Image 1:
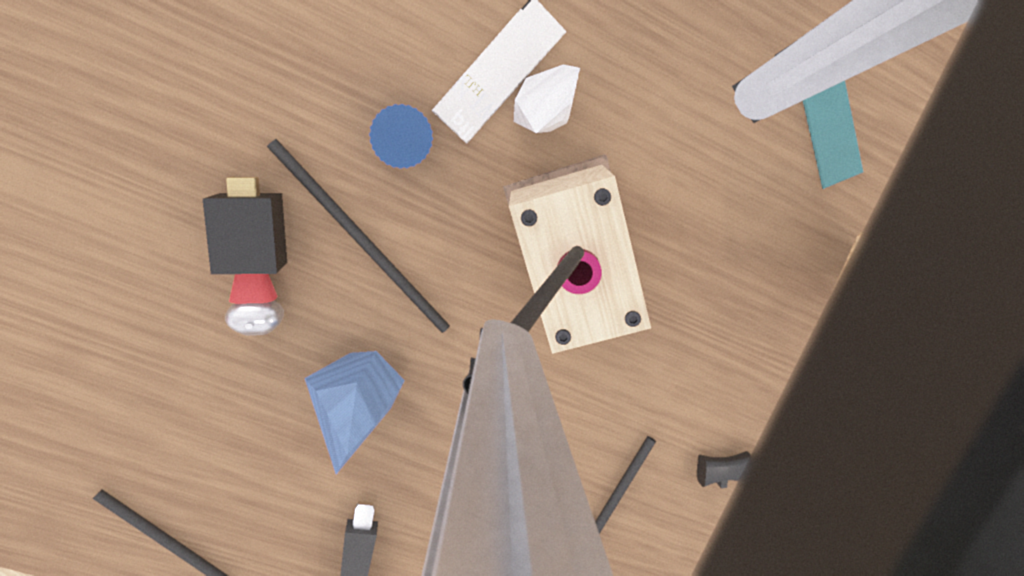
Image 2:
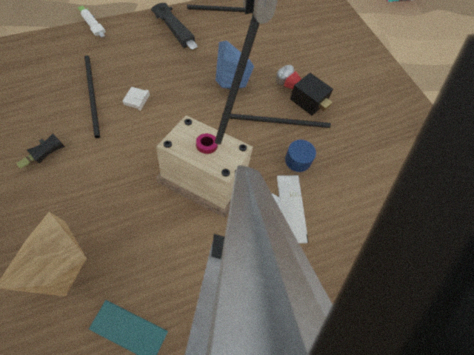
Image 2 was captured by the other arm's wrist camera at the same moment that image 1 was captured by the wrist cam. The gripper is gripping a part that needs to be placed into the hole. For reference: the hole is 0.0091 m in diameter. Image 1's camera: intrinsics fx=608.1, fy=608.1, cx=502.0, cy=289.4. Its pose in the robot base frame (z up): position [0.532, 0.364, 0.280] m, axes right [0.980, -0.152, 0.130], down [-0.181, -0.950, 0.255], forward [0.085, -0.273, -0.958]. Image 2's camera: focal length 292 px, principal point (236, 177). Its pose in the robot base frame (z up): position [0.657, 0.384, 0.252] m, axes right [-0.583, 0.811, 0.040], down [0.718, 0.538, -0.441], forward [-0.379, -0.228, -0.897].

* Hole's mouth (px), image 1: (579, 273)
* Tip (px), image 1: (577, 252)
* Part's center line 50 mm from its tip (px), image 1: (537, 303)
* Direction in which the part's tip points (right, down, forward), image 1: [0.31, -0.31, 0.90]
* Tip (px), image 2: (217, 142)
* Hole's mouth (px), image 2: (207, 141)
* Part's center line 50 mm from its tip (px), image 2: (240, 70)
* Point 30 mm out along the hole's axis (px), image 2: (208, 107)
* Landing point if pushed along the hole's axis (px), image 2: (217, 147)
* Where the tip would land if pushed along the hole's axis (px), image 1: (576, 248)
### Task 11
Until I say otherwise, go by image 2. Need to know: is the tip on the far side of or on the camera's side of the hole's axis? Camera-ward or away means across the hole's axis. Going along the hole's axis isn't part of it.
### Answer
Camera's side
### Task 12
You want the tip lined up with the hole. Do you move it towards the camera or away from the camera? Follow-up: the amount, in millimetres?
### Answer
Away, 5 mm
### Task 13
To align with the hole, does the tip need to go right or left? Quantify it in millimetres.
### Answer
Left, 7 mm
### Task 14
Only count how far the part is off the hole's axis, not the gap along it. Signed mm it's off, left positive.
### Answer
-7 mm
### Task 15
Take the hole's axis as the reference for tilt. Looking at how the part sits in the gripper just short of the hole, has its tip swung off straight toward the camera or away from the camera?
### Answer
Its tip has swung 13.0° toward the camera.
